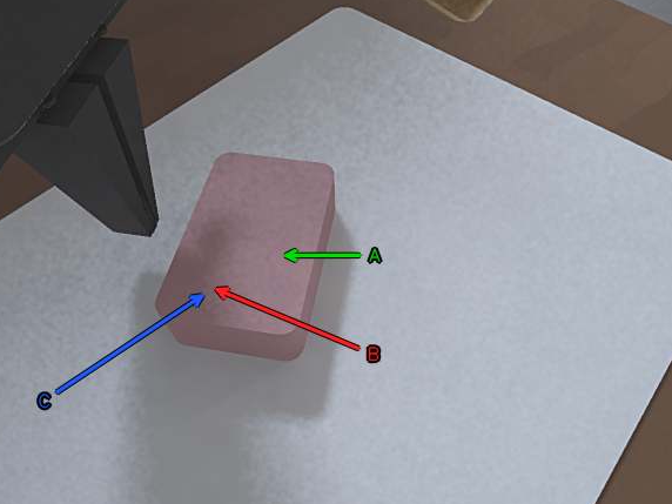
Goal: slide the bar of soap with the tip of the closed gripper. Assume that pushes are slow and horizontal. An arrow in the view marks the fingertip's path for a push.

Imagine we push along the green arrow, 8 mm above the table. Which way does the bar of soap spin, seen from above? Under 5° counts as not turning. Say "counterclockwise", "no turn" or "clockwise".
no turn
